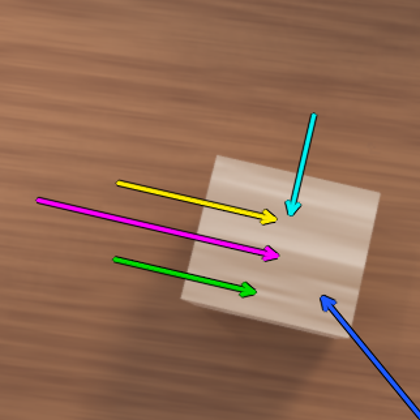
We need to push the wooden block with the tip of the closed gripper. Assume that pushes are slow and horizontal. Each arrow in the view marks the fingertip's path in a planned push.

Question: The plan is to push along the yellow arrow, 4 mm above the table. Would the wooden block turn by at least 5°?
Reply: Yes.
